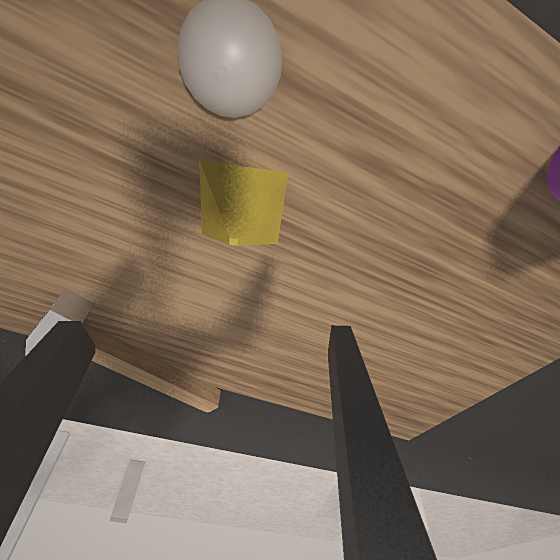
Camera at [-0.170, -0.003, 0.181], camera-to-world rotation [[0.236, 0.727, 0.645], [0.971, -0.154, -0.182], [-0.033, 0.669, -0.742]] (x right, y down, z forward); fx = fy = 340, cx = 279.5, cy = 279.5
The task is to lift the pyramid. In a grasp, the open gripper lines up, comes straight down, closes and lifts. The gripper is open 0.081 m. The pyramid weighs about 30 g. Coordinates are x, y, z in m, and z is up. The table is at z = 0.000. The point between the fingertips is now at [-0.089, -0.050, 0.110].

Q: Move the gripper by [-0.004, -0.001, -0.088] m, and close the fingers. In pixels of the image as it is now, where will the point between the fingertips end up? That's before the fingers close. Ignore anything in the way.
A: [235, 196]

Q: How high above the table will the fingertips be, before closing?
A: 0.022 m

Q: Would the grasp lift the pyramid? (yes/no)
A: no
